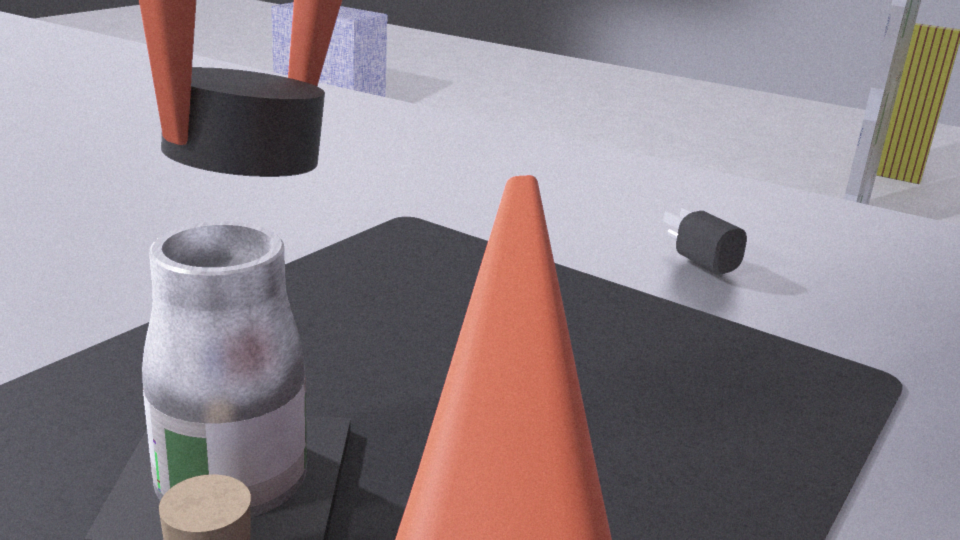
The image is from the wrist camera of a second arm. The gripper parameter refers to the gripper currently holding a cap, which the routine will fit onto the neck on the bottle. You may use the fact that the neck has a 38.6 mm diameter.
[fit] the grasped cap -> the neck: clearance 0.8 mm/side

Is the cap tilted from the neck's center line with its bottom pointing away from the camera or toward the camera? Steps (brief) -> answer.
If it were straight, the cap would be seen about 72° from end-on
It's seen about 76° from end-on
Its upper end leans 76 - 72 = 4° away from the camera, so its bottom points toward the camera
Final answer: toward
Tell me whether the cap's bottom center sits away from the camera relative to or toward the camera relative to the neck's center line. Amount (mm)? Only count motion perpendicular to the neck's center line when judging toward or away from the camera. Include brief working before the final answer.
Bottom at [241, 156], neck at [217, 245]
Gap along the axis ≈ 28.6 mm
Pushed straight on, it lands at [245, 249]
Its miss has a component of 5.2 px toward the camera
Scale that way ≈ 1.35 px/mm
Offset = 5.2 / 1.35 = 3.9 mm
Final answer: 3.9 mm toward
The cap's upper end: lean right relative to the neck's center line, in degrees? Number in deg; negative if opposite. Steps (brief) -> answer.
Bottom at [241, 156]
20 mm back along its center line: [246, 85]
If it were straight, that would be at [237, 86]
The difference has a component of 8.8 px right
At about 3.76 px/mm, that's 8.8 / 3.76 = 2.3 mm
Its upper end leans asin(2.3 / 20) = 7° that way, so its bottom points left
Final answer: +7
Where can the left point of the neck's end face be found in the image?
[152, 248]
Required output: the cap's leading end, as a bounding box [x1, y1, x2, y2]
[161, 138, 317, 177]
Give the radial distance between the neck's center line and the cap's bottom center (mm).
8.7
